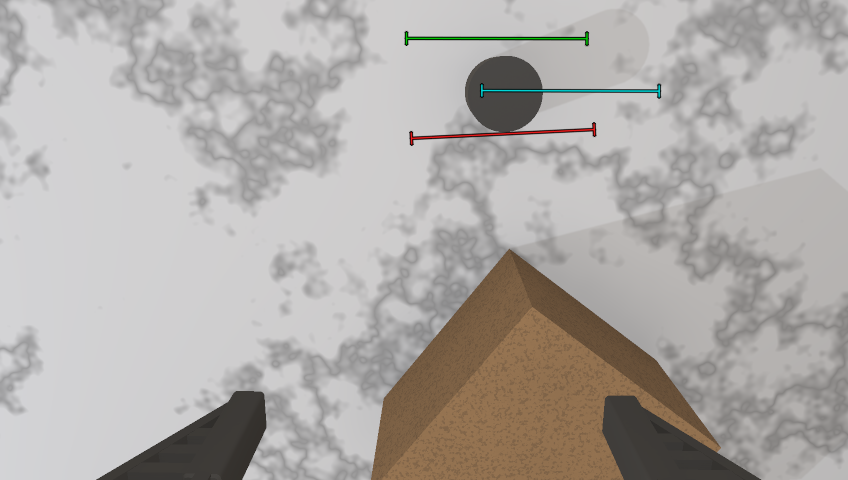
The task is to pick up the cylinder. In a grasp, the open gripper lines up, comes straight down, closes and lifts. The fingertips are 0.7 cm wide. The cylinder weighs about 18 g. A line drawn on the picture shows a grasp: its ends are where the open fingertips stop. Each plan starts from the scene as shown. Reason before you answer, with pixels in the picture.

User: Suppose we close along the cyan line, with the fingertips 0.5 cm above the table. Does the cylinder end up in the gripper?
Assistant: Open fingertips: (481, 90) and (659, 91)
Way in: a finger hits the cylinder at (485, 82).
Answer: No

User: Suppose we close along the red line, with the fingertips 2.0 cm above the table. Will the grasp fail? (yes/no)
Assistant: Open fingertips: (411, 138) and (594, 129)
Way in: clear.
The fingers overlap it by 1.0 cm from their tips.
They meet a corner or a slope.
That's too steep for friction to hold.
Answer: yes
